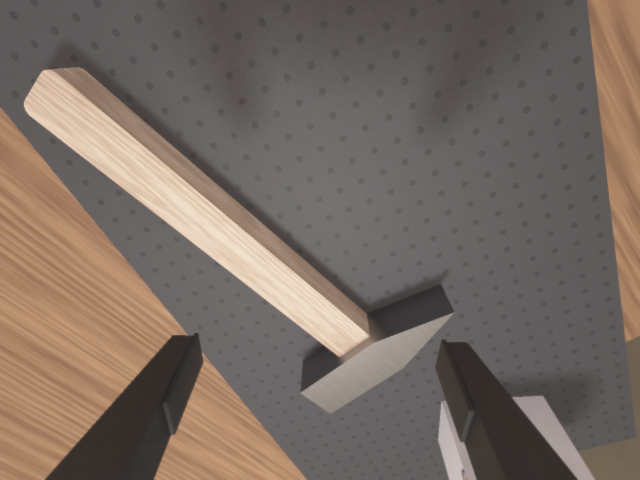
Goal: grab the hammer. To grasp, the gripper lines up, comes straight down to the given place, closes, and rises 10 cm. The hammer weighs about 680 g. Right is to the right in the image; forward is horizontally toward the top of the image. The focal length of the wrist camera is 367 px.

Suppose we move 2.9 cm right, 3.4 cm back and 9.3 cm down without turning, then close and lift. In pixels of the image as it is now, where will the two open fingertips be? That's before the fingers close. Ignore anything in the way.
[306, 276] and [435, 279]

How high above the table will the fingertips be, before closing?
1.9 cm

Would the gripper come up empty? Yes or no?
Yes

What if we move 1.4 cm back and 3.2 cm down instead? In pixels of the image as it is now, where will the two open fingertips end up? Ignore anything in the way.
[229, 317] and [411, 321]

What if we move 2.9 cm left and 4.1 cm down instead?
[162, 276] and [342, 281]

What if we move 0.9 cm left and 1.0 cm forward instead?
[168, 323] and [413, 329]

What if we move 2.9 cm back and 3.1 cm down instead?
[233, 344] and [408, 348]

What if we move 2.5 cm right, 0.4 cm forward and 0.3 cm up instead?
[277, 347] and [525, 353]

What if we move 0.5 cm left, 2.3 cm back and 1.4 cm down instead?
[208, 366] and [405, 371]

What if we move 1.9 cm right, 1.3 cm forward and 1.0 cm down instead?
[261, 297] and [493, 302]

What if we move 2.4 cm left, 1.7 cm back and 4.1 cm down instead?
[182, 308] and [353, 312]
